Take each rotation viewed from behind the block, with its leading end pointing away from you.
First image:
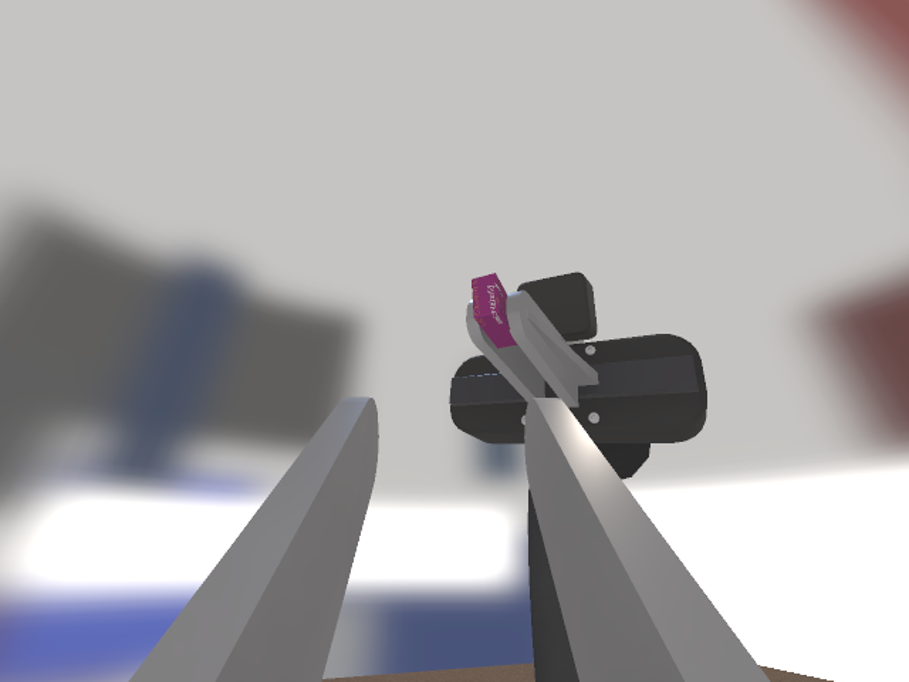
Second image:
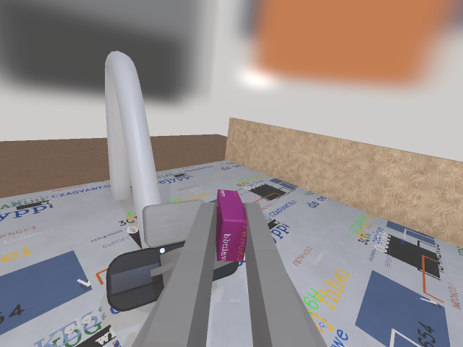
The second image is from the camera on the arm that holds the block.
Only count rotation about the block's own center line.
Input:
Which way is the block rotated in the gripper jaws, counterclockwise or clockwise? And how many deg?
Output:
7° clockwise
